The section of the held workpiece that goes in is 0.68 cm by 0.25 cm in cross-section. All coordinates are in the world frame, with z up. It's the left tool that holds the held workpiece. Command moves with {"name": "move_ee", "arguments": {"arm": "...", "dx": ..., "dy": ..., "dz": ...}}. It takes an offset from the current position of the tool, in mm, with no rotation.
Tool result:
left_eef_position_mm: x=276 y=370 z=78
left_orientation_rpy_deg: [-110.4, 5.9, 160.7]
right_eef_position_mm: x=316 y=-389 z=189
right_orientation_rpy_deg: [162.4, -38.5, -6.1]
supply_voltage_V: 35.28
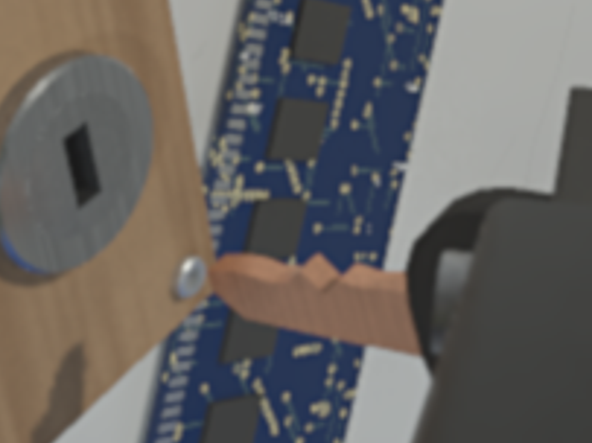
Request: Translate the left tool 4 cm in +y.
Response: {"name": "move_ee", "arguments": {"arm": "left", "dx": 0, "dy": 40, "dz": 0}}
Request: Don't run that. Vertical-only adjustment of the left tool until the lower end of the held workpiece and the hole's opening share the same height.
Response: {"name": "move_ee", "arguments": {"arm": "left", "dx": 0, "dy": 0, "dz": -11}}
